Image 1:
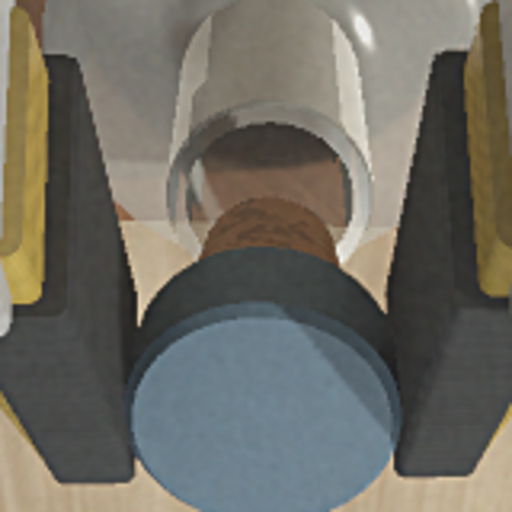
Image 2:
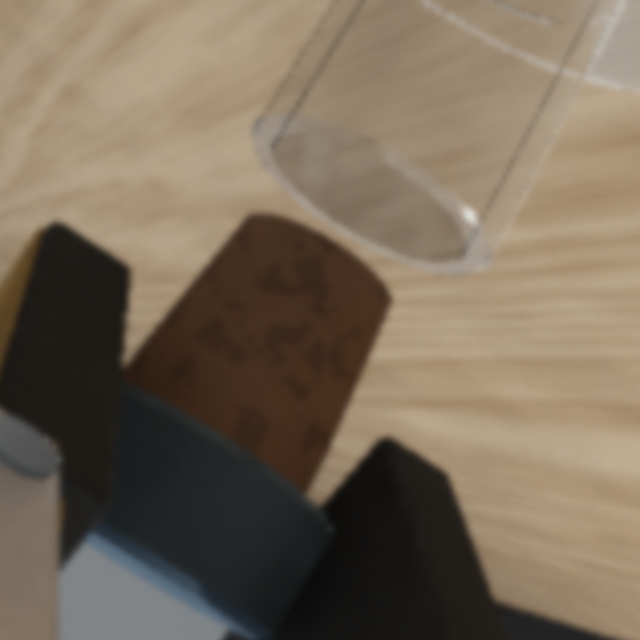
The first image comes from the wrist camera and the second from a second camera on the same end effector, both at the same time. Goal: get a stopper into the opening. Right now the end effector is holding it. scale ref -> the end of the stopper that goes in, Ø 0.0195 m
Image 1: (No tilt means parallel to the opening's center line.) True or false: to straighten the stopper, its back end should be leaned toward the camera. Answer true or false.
false
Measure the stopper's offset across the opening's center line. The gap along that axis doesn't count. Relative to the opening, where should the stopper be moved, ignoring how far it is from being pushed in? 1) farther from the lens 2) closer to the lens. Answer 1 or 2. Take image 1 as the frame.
2
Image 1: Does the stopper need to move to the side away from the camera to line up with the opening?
No
